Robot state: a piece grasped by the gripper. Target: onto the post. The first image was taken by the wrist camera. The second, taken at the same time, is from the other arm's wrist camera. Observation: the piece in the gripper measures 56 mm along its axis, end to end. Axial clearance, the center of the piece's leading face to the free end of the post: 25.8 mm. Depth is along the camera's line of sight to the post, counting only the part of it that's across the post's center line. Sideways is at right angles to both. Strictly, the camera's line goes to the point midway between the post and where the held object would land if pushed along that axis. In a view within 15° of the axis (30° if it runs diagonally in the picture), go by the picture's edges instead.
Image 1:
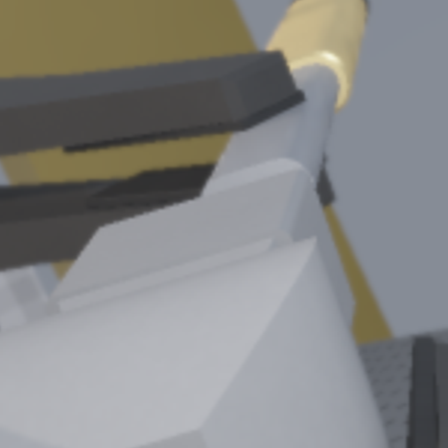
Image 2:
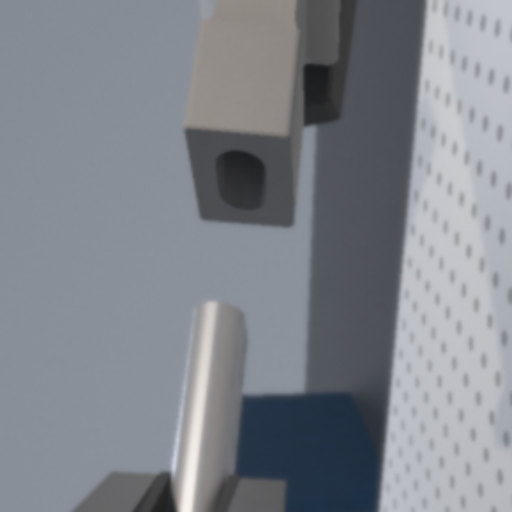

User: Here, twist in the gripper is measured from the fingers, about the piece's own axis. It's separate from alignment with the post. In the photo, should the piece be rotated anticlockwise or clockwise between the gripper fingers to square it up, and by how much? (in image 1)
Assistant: It should be rotated 21° clockwise between the fingers.

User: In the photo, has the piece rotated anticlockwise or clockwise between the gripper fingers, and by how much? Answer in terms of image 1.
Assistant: It has rotated 21° anticlockwise between the fingers.

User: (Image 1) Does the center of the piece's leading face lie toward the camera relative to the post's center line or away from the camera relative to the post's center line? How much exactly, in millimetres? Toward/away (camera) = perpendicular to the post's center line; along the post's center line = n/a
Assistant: 0.8 mm away

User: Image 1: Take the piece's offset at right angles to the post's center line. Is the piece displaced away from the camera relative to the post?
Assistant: Yes
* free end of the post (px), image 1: (257, 196)
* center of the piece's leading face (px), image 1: (227, 269)
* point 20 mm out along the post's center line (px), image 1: (238, 246)
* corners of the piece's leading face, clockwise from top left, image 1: (92, 228), (307, 164), (358, 309), (150, 371)
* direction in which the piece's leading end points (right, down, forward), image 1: [-0.07, -0.31, 0.95]
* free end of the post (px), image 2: (221, 327)
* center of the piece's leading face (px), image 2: (242, 181)
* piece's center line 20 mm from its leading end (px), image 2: (254, 83)
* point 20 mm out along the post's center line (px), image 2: (235, 214)
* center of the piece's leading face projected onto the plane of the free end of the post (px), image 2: (225, 325)
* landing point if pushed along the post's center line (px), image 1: (253, 202)
